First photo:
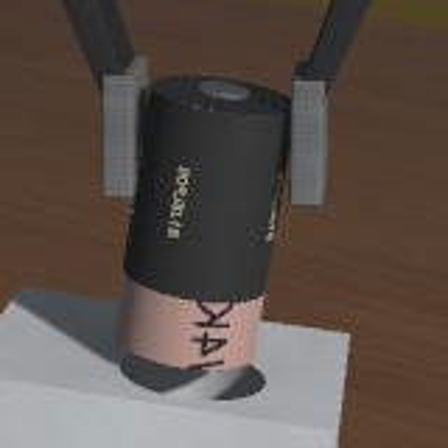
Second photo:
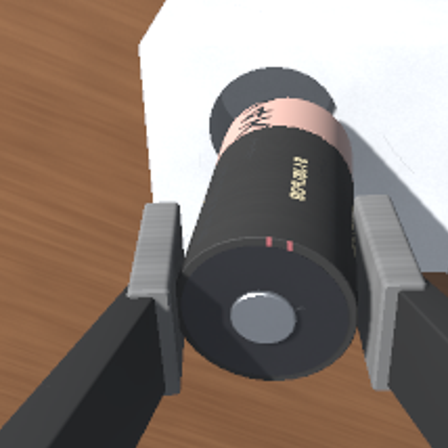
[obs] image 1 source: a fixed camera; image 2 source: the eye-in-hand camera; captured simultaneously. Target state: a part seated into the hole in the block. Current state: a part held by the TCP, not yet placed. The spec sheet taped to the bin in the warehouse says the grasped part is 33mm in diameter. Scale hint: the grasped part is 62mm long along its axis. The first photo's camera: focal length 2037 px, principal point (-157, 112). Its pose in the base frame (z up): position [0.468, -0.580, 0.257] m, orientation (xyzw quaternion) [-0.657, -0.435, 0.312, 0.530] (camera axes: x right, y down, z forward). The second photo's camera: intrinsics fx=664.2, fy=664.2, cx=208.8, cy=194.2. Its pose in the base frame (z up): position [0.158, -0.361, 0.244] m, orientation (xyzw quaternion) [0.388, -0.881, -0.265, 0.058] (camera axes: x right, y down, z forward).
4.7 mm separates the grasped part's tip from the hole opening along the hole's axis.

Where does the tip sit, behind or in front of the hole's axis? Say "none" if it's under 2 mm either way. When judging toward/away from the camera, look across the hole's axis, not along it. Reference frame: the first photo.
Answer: behind

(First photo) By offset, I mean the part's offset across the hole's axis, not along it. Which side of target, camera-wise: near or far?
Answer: Far.

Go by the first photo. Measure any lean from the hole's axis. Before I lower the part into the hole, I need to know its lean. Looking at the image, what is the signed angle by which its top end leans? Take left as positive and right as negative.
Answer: -3°

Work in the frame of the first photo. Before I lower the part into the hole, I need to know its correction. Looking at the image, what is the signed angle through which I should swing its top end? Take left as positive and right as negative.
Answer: 3°

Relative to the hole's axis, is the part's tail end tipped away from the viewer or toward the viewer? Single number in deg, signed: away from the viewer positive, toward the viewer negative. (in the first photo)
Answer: -1

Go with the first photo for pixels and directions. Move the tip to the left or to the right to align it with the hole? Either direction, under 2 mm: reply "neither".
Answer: right

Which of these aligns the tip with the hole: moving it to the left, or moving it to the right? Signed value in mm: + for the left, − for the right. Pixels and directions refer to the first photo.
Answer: -3
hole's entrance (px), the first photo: (192, 373)
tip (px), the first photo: (182, 343)
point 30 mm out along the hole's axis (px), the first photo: (204, 249)
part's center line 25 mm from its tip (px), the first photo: (199, 243)
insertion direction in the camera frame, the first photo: [-0.05, 0.97, 0.24]
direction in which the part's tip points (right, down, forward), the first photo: [-0.11, 0.96, 0.26]
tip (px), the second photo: (286, 157)
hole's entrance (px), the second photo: (273, 129)
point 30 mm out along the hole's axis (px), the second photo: (270, 187)
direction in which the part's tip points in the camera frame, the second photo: [0.17, -0.50, 0.85]
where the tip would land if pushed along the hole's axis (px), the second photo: (286, 149)
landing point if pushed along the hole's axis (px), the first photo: (181, 362)

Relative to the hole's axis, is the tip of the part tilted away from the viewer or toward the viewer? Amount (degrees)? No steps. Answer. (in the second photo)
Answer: 0°
